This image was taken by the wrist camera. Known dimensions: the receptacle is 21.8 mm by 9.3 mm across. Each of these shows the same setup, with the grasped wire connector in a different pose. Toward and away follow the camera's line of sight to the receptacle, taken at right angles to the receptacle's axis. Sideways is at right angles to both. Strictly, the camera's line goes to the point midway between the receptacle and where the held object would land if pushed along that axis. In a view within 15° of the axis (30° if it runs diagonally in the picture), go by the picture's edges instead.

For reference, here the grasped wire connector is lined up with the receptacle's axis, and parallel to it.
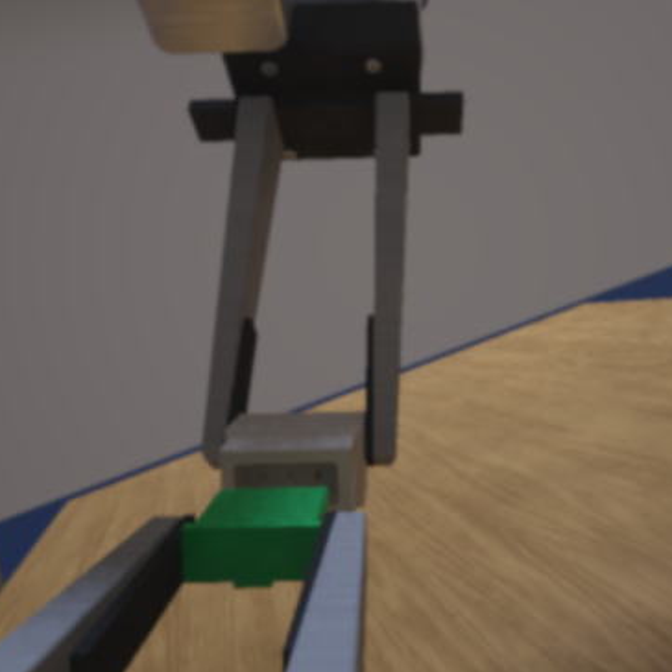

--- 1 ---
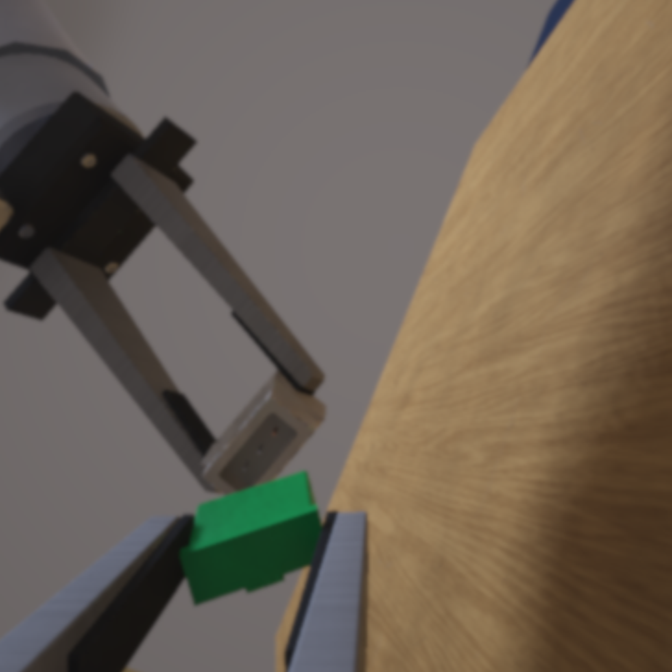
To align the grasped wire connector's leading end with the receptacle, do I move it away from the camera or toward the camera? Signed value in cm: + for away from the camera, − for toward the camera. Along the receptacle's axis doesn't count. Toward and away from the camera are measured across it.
0.81
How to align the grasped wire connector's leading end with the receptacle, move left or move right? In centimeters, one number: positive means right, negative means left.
-0.39
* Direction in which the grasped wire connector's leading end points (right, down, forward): [-0.21, -0.07, 0.97]

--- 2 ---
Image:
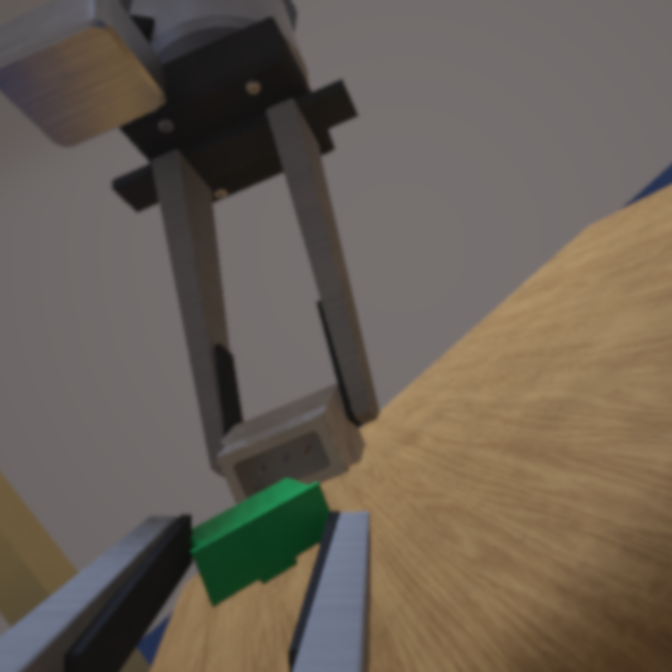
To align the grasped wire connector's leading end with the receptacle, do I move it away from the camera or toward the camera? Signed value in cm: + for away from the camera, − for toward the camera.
-0.03
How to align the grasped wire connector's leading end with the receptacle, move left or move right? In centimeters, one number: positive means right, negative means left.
-0.02
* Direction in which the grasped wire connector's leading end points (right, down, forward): [-0.43, 0.22, 0.88]

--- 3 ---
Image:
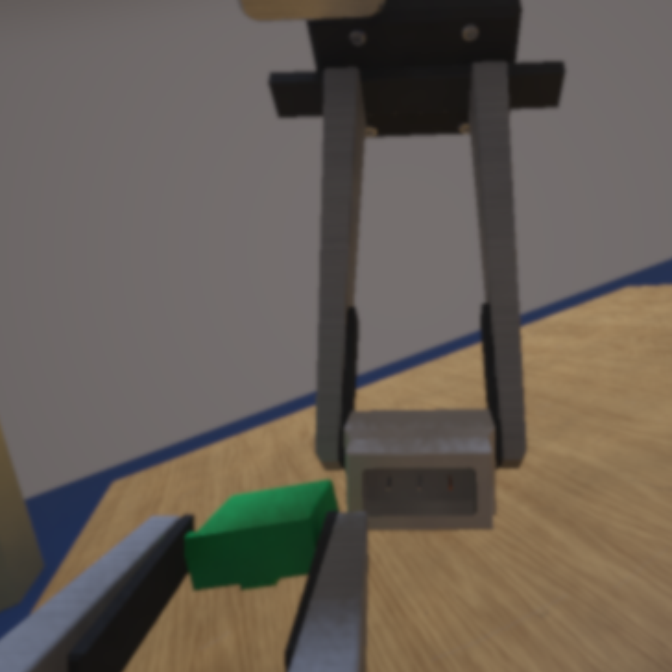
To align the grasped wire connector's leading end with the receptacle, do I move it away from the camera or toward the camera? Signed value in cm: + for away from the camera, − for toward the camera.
-0.97
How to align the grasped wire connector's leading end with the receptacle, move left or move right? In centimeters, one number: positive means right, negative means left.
2.36
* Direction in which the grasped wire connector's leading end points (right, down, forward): [0.16, -0.04, 0.99]

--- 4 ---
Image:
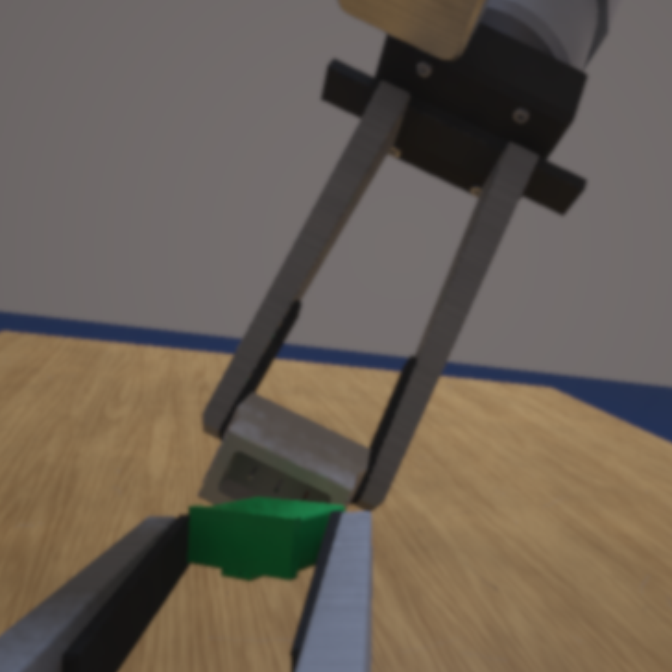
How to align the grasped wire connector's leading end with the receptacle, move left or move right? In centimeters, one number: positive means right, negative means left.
-0.68
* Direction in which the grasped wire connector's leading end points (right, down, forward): [0.46, 0.22, 0.86]

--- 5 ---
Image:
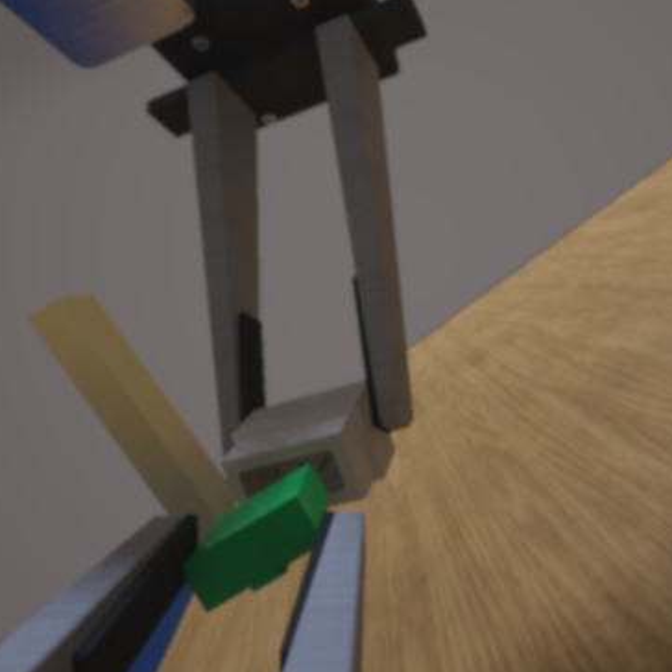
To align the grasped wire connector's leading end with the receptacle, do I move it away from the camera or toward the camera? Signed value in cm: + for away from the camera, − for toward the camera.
-0.01
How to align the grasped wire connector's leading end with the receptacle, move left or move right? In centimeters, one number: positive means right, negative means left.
-0.01
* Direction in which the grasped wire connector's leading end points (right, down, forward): [0.01, -0.01, 1.00]
